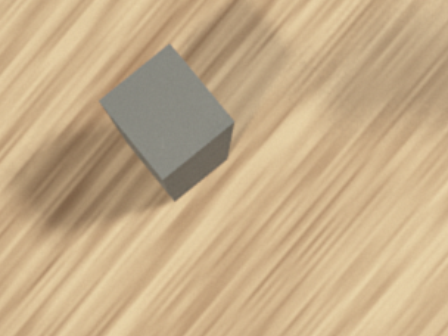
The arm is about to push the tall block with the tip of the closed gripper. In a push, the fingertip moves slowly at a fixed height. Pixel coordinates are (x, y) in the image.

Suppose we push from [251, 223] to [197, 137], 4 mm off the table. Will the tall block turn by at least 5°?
Yes
